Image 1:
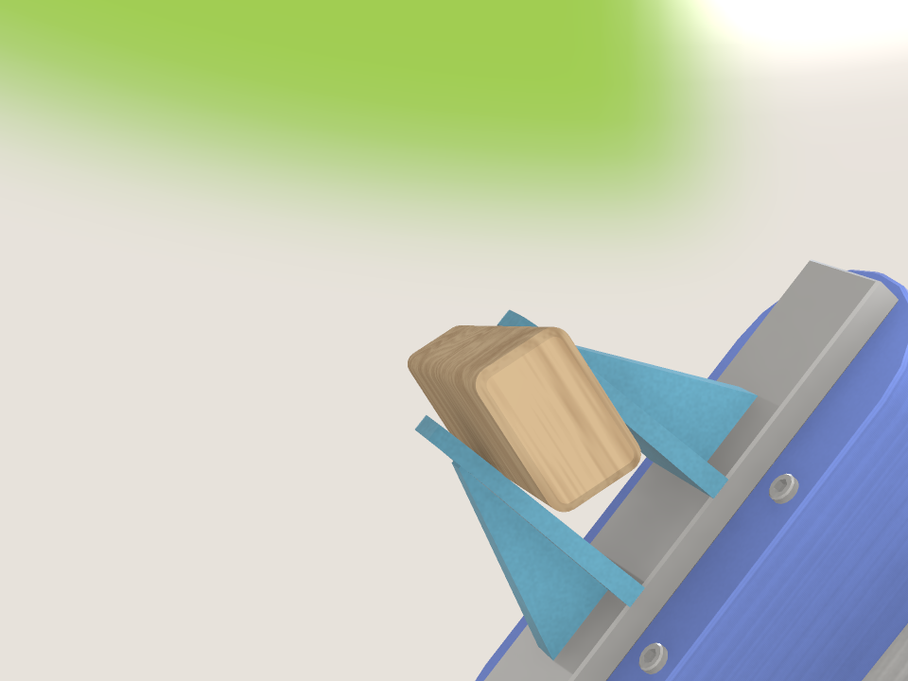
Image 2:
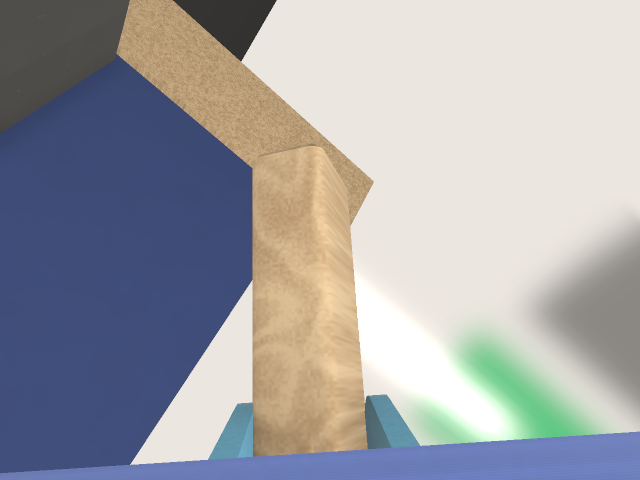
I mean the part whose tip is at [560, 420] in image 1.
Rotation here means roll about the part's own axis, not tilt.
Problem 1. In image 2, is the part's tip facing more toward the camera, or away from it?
Away

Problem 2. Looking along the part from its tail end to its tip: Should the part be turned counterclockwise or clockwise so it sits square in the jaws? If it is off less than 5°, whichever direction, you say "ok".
Clockwise

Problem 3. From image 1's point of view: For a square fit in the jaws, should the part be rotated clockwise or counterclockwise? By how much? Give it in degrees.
Counterclockwise, 19°

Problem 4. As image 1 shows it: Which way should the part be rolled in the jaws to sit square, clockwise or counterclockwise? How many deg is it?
Counterclockwise, 19°

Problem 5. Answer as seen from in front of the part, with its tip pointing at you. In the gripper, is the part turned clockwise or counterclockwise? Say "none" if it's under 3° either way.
Clockwise
